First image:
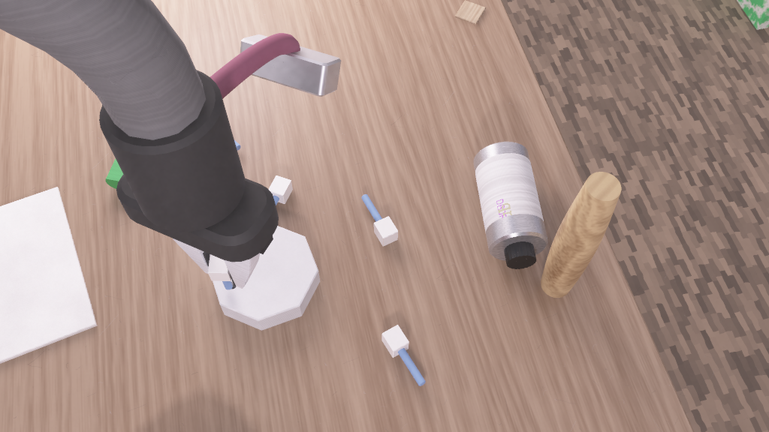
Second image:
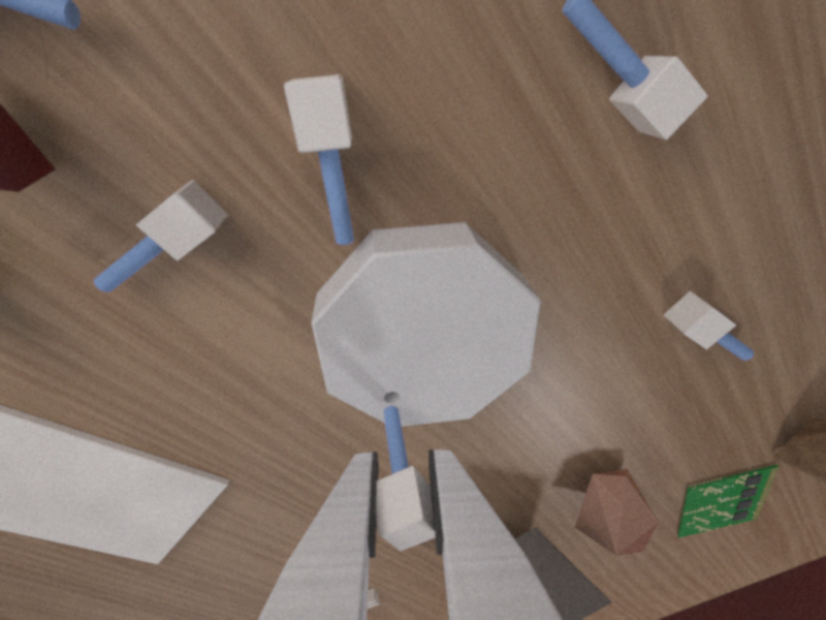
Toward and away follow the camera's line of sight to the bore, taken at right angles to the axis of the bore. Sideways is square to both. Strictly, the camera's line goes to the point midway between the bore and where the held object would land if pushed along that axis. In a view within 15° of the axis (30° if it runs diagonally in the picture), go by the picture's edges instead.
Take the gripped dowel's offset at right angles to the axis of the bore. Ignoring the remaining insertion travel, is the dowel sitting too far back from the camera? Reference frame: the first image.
No.

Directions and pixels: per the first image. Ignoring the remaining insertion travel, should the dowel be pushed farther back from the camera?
Yes.

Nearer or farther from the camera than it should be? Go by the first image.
nearer

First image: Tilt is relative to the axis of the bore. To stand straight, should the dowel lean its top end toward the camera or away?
away

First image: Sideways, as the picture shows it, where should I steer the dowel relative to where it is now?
Further right

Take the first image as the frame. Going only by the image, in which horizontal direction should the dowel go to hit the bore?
Rightward
